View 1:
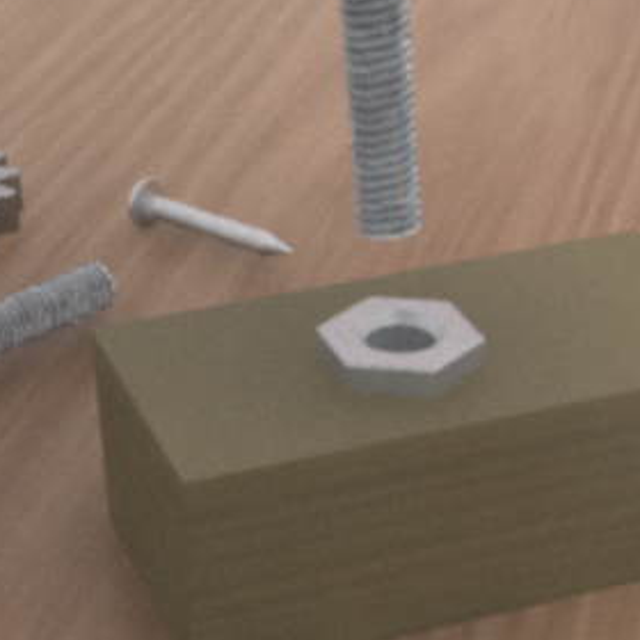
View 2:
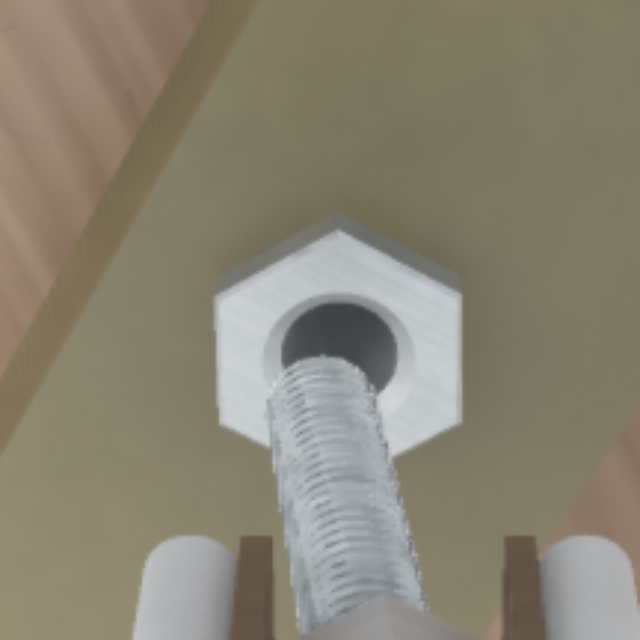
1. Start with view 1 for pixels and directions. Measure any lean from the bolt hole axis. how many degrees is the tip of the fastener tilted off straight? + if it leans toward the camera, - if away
+4°

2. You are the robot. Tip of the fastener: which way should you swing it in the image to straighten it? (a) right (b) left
b

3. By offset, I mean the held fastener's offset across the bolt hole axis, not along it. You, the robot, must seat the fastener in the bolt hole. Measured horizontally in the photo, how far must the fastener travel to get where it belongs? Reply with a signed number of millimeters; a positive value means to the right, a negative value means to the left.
+1.7 mm

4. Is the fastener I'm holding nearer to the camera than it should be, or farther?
It's nearer than it should be.

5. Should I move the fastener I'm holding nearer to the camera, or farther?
I should move it farther.
